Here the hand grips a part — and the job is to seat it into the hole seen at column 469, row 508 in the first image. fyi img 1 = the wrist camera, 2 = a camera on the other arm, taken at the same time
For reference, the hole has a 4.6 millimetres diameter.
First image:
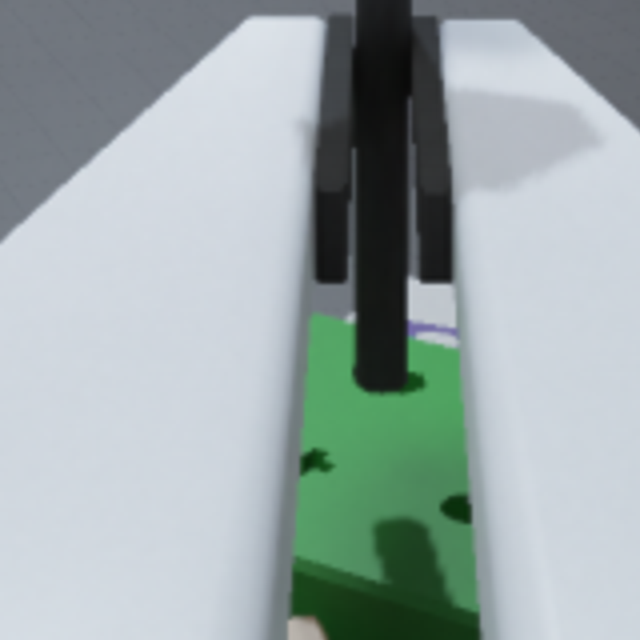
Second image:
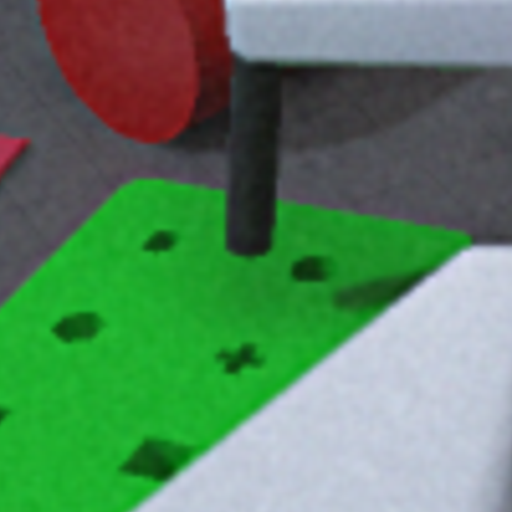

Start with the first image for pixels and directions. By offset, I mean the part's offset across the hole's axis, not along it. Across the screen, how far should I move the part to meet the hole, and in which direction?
7.1 mm to the right

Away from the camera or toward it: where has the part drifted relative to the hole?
Away from it

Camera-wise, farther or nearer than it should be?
Farther

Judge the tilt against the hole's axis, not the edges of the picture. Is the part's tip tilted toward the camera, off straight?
No.
